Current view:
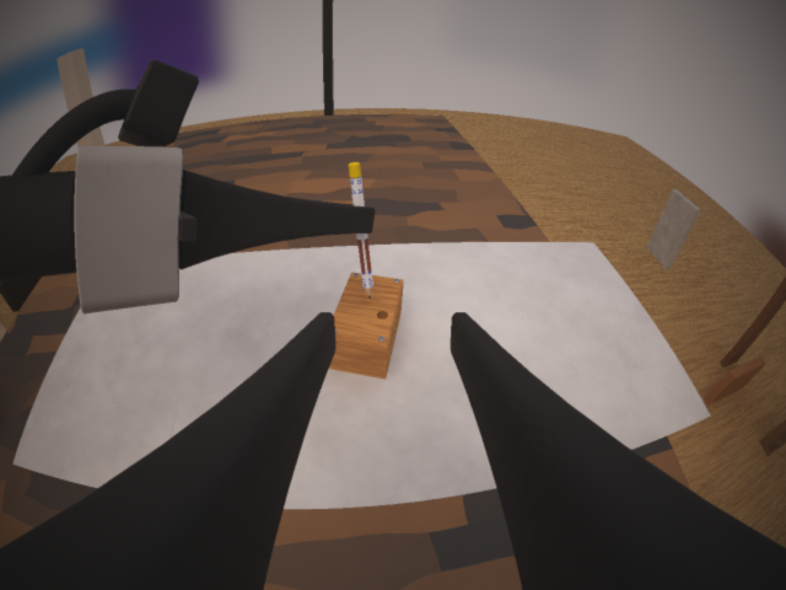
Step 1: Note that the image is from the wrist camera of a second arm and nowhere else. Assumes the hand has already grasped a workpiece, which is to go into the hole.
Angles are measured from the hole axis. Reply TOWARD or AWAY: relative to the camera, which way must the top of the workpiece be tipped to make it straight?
TOWARD

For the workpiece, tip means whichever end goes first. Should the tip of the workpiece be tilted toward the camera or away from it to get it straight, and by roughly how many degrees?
Away from the camera, 14°

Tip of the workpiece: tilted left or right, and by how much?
Right by 6°

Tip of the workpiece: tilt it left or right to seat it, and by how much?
Left by 6°

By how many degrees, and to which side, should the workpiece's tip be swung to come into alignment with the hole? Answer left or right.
6 degrees, left

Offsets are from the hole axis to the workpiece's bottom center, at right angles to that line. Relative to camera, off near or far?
Near

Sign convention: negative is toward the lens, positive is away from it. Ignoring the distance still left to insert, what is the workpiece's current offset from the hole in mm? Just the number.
-10.4

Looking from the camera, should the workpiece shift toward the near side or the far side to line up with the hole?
Far side

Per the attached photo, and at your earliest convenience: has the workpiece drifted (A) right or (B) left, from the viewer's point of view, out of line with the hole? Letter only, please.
B
